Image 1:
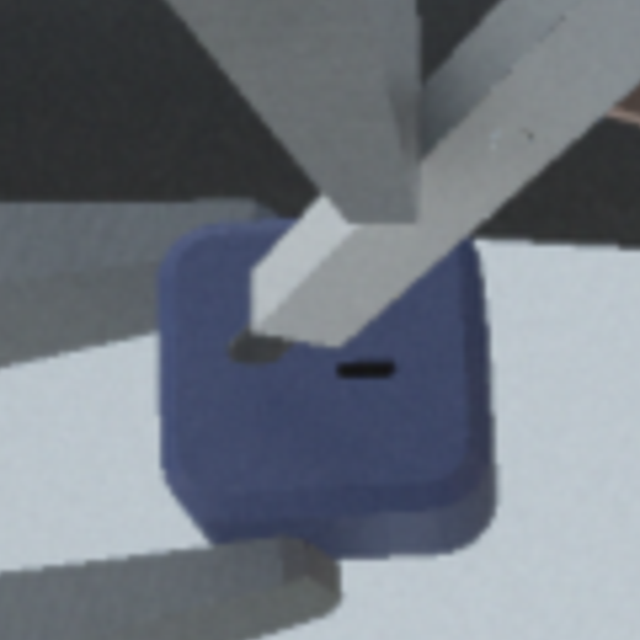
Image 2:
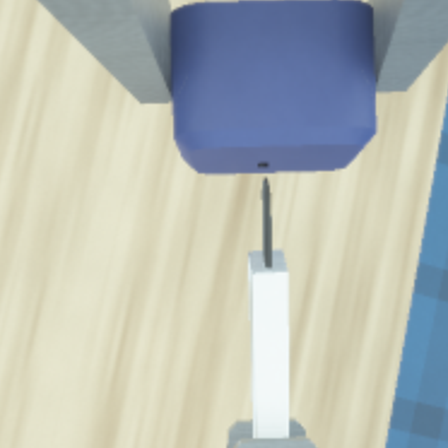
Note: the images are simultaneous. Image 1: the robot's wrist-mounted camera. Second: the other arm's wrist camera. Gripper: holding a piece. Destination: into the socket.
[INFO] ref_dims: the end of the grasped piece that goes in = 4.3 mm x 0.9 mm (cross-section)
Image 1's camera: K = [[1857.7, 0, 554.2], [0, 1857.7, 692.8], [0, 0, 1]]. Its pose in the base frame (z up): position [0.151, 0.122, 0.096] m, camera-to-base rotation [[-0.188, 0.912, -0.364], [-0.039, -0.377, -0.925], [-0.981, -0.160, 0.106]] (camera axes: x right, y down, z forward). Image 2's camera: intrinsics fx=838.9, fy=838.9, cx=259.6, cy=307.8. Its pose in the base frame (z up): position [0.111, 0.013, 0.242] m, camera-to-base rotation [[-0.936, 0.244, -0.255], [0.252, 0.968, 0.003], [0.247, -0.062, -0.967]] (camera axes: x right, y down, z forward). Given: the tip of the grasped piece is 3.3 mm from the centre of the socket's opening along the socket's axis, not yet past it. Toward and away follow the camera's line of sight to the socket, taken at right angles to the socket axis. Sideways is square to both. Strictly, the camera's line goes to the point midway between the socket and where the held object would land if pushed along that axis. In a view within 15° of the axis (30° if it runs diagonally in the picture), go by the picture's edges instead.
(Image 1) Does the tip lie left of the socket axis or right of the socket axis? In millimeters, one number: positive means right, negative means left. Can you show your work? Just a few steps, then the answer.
Tip at (244, 361), socket at (366, 369)
Gap along the axis ≈ 3.3 mm
Pushed straight in, it lands at (251, 375)
Its miss has a component of 109.1 px left
Scale that way ≈ 12.47 px/mm
Offset = 109.1 / 12.47 = 8.7 mm
=> -8.7
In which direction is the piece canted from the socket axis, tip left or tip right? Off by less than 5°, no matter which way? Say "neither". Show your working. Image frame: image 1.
Tip at (244, 361)
50 mm back along its center line: (546, 65)
If it were straight, that would be at (80, 31)
The difference has a component of 425.3 px right
At about 18.58 px/mm, that's 425.3 / 18.58 = 22.9 mm
Its tail end leans asin(22.9 / 50) = 27° that way, so its tip points left
=> Left
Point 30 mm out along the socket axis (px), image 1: (317, 212)
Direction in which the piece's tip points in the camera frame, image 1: [-0.48, 0.17, 0.86]
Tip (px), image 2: (266, 180)
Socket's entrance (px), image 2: (263, 165)
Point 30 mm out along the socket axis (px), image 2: (270, 379)
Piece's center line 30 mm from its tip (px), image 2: (269, 373)
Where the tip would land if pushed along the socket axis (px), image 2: (265, 154)
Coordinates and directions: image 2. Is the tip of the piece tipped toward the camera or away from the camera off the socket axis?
Toward
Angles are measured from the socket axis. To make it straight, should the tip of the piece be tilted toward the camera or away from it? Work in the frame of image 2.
The tip should be tilted 29° away from the camera.
